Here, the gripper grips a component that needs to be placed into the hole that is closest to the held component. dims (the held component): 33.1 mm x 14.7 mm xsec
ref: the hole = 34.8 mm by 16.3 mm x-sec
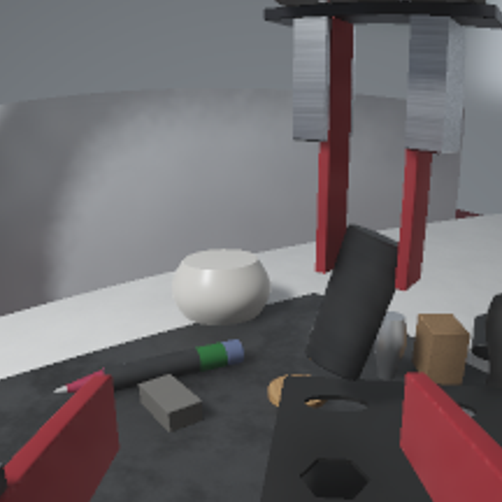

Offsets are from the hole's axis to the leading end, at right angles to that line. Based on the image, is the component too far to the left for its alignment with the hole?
Yes
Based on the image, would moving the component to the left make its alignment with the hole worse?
Yes
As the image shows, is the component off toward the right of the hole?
No
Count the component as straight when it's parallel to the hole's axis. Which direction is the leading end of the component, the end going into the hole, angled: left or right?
left
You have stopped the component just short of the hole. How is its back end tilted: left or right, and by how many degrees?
Right, 15.5°
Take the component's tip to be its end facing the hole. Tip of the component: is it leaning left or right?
Left.
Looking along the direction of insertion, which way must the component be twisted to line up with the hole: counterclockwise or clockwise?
counterclockwise
